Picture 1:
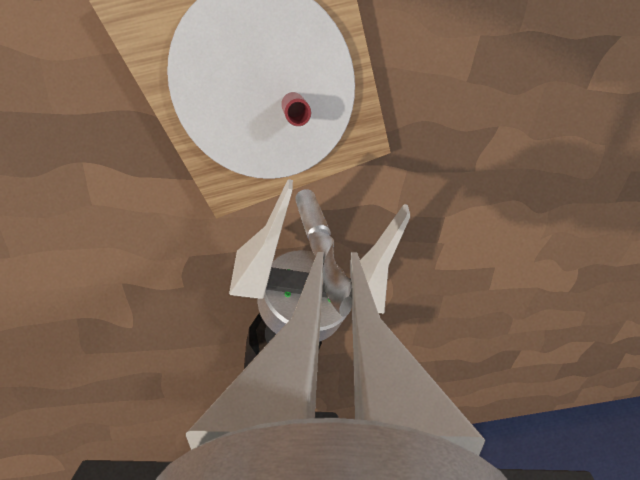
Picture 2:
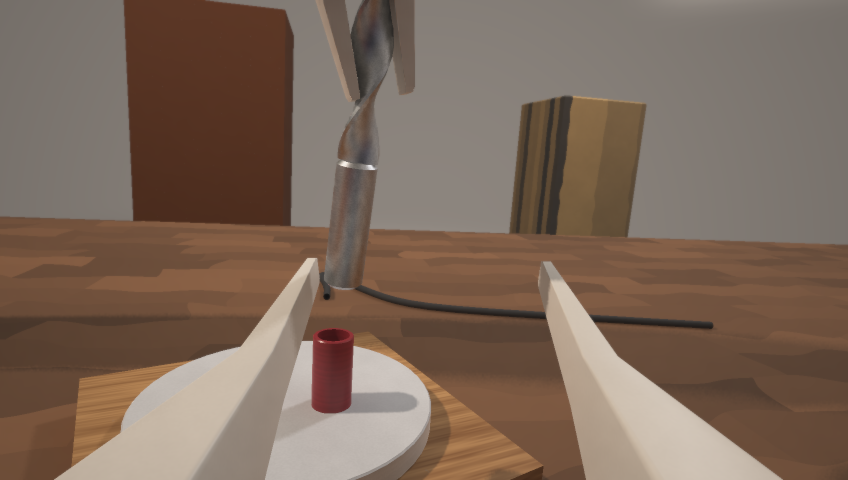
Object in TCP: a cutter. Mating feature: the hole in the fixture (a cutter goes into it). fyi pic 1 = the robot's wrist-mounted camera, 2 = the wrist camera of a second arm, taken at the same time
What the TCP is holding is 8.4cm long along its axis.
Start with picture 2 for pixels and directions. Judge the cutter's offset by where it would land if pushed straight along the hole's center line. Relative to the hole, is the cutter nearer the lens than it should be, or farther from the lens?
Nearer
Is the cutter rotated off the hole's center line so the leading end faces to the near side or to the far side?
far side
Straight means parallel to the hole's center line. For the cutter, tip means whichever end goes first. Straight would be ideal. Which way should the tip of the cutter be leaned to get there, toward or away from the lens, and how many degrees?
Toward the lens, 7.4°
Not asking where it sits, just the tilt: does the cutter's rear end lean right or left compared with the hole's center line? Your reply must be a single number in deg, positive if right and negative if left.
4.4
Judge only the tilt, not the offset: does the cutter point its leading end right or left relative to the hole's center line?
left
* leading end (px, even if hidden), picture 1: [304, 197]
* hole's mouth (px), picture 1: [298, 112]
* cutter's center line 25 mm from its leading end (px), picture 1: [314, 221]
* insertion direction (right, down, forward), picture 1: [-0.20, -0.50, 0.84]
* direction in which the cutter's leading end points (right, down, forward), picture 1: [-0.26, -0.60, 0.75]
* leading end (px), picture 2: [342, 283]
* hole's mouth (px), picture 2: [333, 335]
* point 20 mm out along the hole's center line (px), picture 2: [335, 286]
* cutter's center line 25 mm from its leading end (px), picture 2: [352, 204]
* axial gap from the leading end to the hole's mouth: 32.9 mm
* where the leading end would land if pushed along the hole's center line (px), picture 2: [339, 383]
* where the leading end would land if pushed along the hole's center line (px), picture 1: [298, 177]
